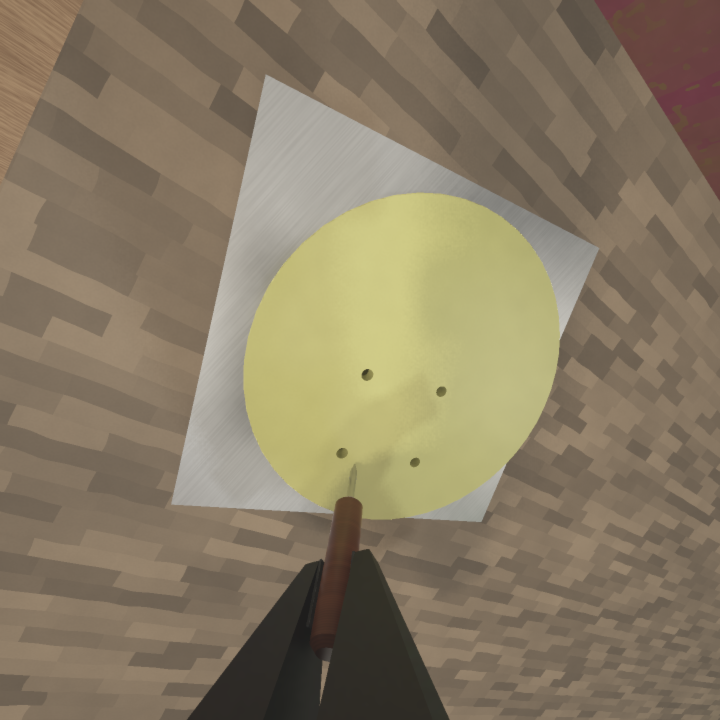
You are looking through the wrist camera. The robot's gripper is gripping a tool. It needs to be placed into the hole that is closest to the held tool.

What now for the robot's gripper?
Swing the tool's tail end 21° right and 2° closer to the camera, pivoting on its tip. Shift the tool 3.7 mm left and 7.3 mm closer to the camera. Then guide it straight in.

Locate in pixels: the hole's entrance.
(342, 453)

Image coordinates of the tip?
(354, 463)

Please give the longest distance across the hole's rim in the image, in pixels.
12 px

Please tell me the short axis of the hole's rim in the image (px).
10 px

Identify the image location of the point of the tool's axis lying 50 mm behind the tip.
(338, 583)

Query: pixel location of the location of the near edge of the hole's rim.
(340, 448)

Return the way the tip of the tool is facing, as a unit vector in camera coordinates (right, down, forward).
[0.06, -0.39, 0.92]

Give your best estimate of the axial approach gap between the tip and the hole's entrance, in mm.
1.0 mm

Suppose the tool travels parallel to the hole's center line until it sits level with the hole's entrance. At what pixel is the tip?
(354, 462)

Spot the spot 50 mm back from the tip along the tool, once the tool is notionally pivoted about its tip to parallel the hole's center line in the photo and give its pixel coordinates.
(392, 562)
